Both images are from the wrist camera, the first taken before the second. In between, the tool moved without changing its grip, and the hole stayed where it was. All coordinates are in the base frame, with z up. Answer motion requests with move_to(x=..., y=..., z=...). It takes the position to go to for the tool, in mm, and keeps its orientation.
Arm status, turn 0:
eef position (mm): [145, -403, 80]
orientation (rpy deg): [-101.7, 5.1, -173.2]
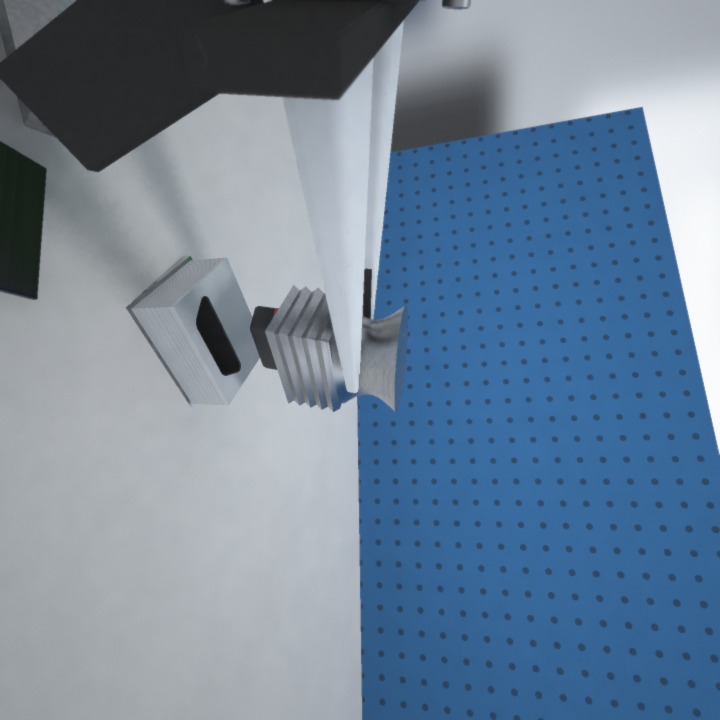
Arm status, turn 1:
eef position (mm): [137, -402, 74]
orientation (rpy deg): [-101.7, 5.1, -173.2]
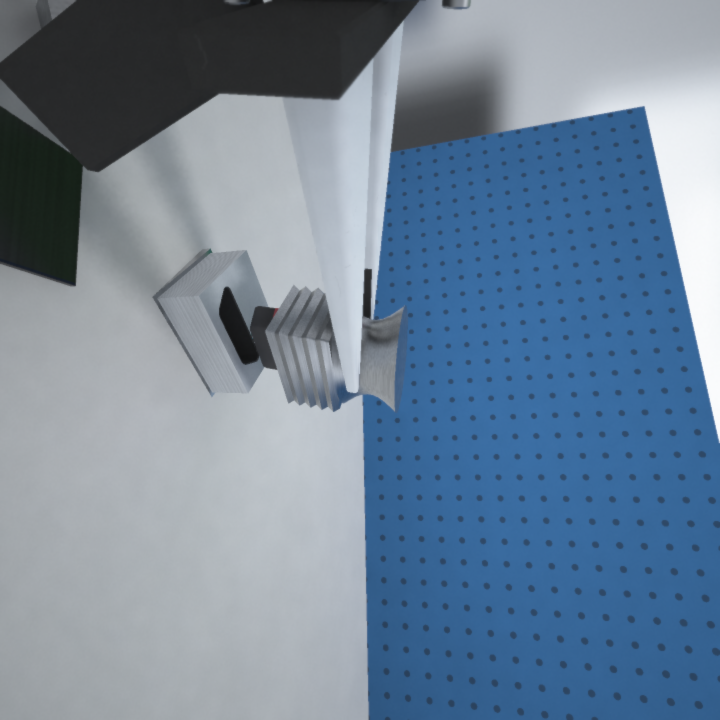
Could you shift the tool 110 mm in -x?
move_to(x=27, y=-402, z=74)
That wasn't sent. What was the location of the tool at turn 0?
[145, -403, 80]
